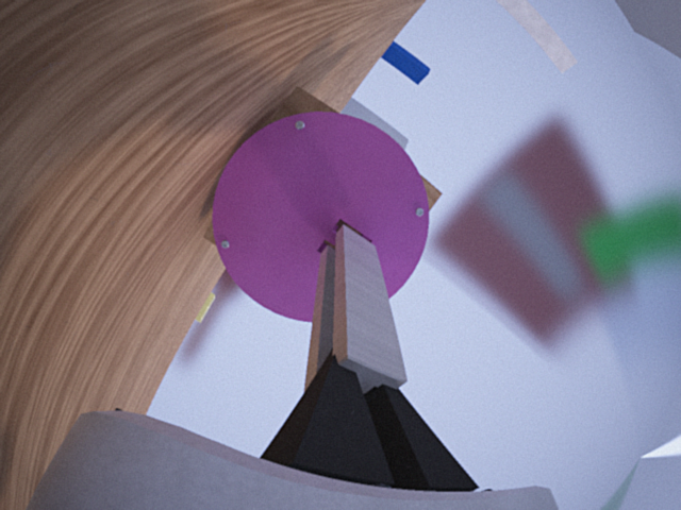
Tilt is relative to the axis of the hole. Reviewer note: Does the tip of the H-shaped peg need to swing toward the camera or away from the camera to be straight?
The tip needs to swing 6.6° away from the camera.
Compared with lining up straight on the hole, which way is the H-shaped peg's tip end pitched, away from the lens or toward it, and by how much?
Toward the lens, 6.6°
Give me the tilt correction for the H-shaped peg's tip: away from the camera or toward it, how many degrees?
Away from the camera, 6.6°
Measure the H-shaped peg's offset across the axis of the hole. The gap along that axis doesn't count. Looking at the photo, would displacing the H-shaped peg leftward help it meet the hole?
Yes
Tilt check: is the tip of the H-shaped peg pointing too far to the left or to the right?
right
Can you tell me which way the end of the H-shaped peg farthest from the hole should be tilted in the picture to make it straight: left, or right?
Right
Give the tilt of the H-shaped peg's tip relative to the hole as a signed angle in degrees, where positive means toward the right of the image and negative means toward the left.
+5.7°
